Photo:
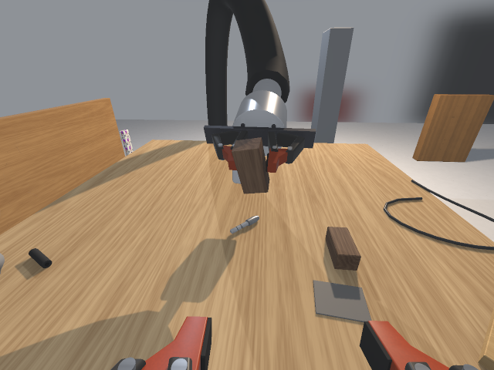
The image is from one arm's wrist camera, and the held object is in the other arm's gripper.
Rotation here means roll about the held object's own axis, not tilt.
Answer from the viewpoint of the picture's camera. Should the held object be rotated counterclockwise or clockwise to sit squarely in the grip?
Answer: clockwise
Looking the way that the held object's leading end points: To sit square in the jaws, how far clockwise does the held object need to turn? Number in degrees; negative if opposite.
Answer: -11
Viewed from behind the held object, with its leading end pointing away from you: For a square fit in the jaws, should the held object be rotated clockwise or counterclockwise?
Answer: counterclockwise
